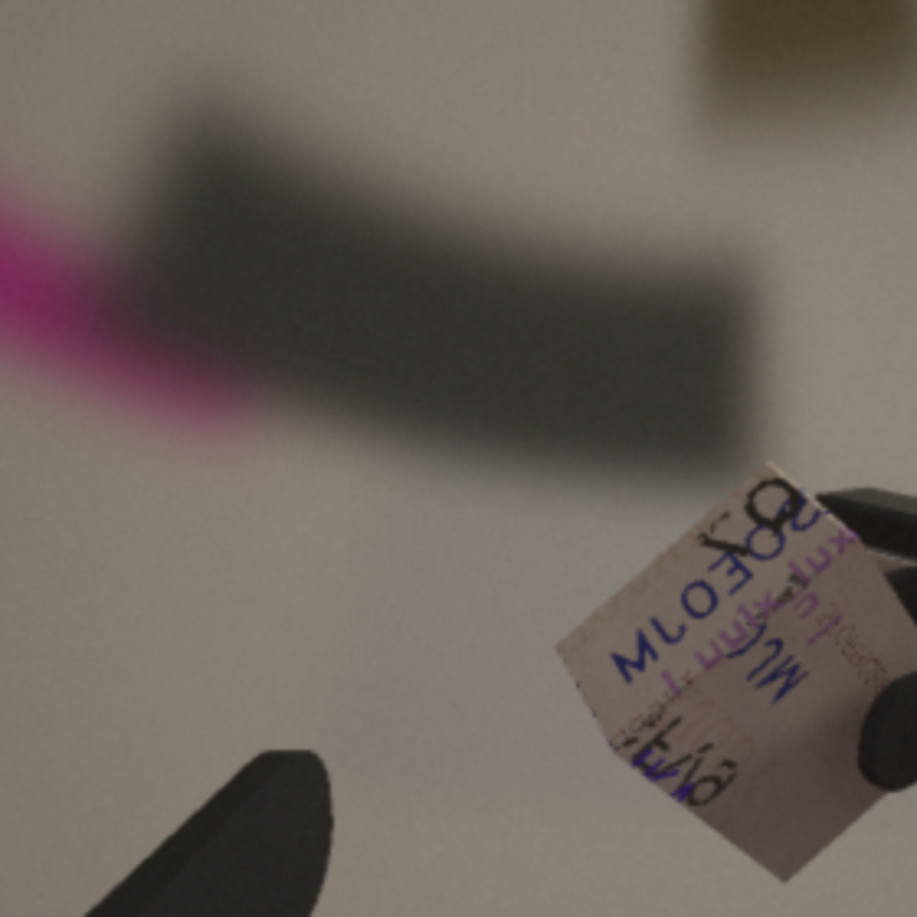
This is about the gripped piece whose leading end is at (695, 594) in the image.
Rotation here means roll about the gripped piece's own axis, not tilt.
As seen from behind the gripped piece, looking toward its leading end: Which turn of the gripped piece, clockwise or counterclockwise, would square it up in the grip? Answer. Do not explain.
Clockwise
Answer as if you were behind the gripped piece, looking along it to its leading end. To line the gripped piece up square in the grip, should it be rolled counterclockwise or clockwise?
Clockwise
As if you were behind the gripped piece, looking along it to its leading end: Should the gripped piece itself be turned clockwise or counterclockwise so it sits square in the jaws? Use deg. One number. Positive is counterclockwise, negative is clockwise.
-22
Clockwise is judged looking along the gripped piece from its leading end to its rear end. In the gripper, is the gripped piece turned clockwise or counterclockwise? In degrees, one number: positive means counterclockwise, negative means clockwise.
-22
